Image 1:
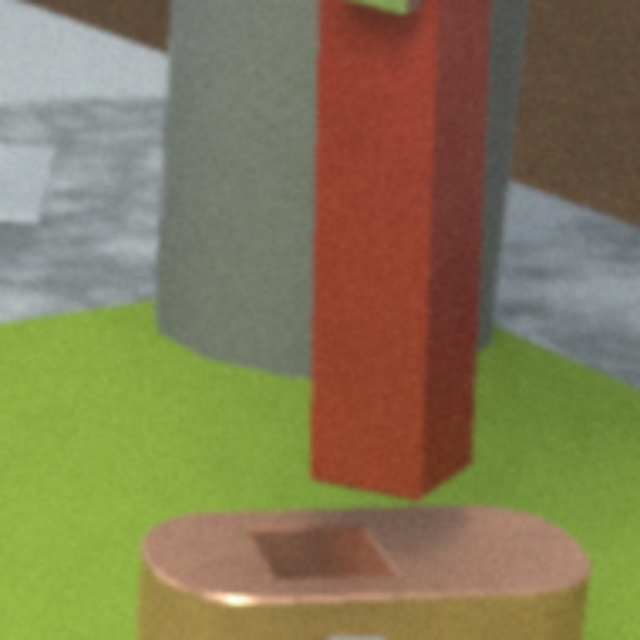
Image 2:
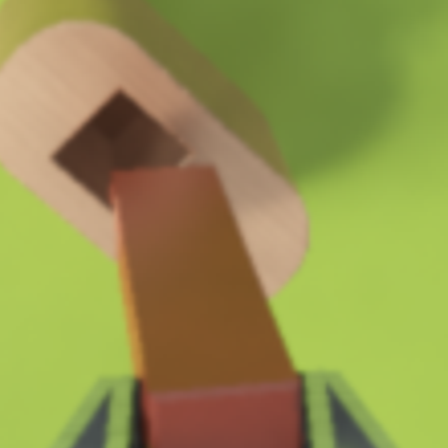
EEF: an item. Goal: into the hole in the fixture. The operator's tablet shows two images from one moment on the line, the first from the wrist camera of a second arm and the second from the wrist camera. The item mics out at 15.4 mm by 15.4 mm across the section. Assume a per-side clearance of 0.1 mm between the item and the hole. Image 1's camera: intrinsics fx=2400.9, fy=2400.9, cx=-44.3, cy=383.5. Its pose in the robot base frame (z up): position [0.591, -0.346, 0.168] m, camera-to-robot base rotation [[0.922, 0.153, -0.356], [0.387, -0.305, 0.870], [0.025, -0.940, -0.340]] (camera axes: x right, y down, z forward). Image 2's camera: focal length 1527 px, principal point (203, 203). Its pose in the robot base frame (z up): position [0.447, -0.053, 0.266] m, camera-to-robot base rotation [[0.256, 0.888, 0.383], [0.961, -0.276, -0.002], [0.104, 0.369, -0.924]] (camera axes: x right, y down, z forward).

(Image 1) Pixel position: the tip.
(391, 475)

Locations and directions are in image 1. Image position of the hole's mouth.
(321, 551)

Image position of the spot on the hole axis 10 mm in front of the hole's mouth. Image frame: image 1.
(327, 479)

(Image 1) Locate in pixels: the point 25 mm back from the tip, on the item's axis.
(396, 287)

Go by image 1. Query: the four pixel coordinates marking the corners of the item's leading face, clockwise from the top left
(316, 481), (365, 450), (465, 469), (418, 501)

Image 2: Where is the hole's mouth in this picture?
(121, 155)

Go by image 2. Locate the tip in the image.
(165, 215)

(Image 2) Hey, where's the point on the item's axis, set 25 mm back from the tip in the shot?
(180, 274)

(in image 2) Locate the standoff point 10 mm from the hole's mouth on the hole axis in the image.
(125, 178)

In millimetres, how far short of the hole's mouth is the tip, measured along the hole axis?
10 mm

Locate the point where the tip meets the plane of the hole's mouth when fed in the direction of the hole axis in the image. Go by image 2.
(159, 190)

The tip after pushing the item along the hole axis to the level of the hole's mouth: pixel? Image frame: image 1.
(384, 549)

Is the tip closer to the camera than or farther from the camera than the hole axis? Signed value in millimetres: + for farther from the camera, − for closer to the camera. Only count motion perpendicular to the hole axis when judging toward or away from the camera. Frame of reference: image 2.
7

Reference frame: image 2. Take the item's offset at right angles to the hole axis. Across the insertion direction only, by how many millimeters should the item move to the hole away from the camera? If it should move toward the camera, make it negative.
-7 mm

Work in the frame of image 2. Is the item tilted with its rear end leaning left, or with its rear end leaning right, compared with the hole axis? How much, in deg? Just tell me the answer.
1 degree right

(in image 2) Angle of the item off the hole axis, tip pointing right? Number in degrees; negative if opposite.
-1

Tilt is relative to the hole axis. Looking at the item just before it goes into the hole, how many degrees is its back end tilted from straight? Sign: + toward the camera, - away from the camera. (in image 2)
+4°

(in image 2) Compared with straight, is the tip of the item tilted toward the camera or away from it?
The tip is tilted 4° away from the camera.

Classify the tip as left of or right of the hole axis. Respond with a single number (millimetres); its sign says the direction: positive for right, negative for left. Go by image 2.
5

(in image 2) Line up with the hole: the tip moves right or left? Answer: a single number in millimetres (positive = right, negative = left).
-5
